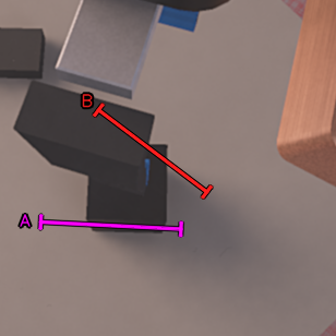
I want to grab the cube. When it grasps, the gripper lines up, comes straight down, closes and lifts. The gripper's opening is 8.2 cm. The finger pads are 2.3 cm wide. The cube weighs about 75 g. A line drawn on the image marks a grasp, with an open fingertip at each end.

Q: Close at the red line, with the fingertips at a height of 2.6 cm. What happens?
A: It slips out as the fingers close.
